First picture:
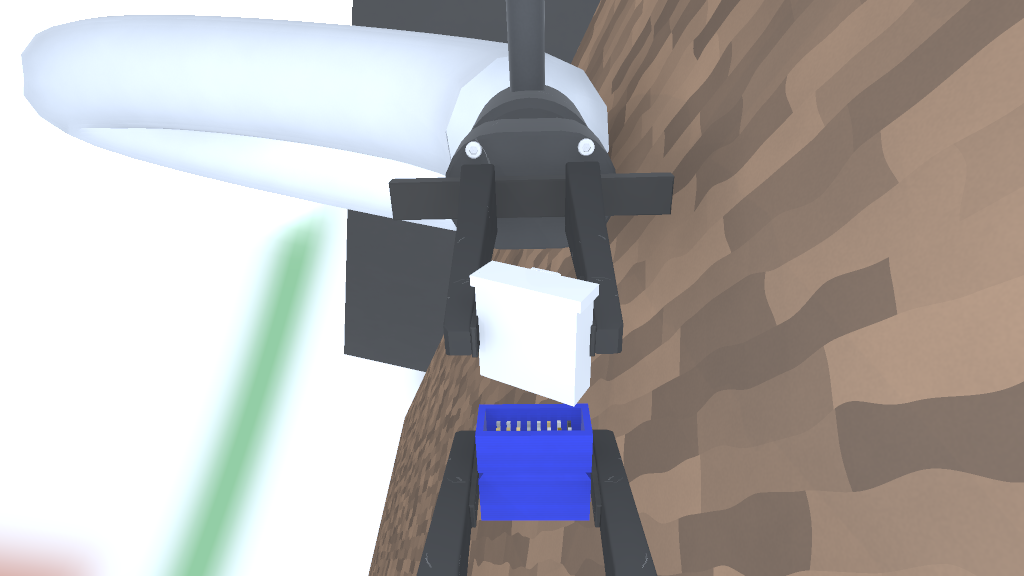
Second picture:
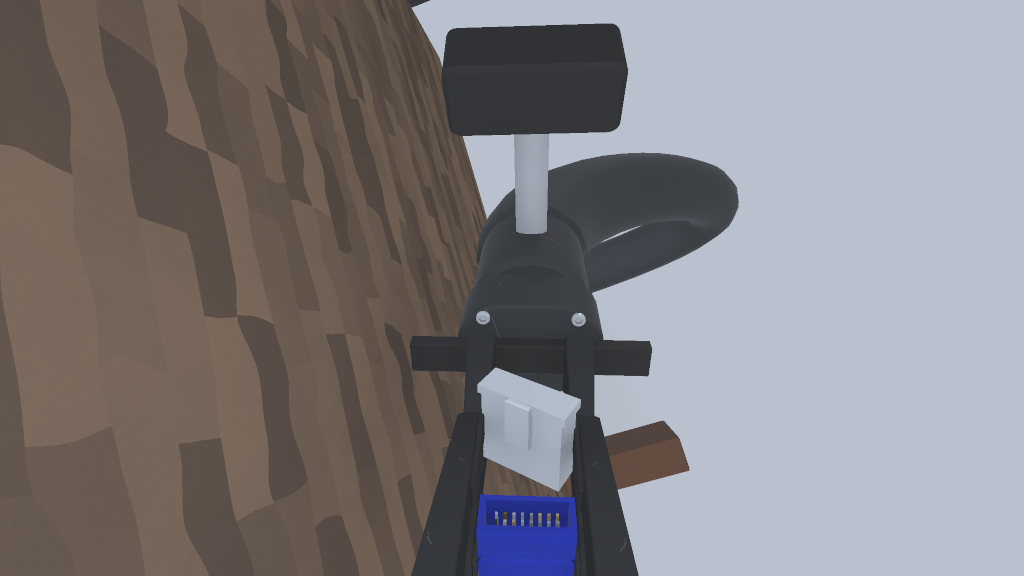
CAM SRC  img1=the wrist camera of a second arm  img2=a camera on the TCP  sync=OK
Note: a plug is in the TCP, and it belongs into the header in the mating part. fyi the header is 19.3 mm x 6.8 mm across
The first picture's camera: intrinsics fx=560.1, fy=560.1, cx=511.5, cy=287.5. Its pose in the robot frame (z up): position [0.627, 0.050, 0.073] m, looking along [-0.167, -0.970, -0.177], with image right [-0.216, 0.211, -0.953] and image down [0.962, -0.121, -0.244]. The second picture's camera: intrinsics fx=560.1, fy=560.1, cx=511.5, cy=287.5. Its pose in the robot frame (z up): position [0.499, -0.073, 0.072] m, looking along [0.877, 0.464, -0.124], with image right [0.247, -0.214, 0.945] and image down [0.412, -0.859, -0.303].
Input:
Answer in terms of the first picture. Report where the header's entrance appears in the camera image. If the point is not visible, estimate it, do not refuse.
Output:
(533,419)

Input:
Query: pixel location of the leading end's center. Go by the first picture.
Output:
(534,381)

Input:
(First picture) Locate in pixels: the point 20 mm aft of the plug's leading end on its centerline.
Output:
(532,282)

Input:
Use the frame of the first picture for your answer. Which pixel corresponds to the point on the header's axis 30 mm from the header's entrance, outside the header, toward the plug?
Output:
(531,279)

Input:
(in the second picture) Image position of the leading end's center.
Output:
(527,464)

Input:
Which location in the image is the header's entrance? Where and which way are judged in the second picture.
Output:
(527,513)

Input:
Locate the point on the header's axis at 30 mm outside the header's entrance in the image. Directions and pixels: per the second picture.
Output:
(529,412)

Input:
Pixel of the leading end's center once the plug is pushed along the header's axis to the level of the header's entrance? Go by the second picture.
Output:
(526,500)

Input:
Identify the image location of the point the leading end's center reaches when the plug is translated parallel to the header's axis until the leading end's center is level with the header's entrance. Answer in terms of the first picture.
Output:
(534,431)

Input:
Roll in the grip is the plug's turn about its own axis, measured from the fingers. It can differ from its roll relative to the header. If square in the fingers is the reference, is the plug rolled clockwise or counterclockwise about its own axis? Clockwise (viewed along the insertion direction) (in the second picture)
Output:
Clockwise

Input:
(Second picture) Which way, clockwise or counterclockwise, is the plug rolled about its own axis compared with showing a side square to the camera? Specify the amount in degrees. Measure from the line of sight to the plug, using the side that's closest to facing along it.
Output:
Clockwise, 30°

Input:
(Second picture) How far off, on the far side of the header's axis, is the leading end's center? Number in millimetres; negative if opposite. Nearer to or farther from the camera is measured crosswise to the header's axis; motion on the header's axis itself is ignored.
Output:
3.6

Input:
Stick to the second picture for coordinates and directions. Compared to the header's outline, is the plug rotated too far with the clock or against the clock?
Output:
with

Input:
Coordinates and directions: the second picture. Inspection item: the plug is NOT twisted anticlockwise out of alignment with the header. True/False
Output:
True

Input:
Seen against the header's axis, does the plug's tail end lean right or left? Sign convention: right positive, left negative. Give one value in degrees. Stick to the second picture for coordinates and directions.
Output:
0

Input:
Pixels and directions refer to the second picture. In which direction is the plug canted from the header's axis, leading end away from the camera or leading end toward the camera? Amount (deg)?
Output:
Toward, 1°
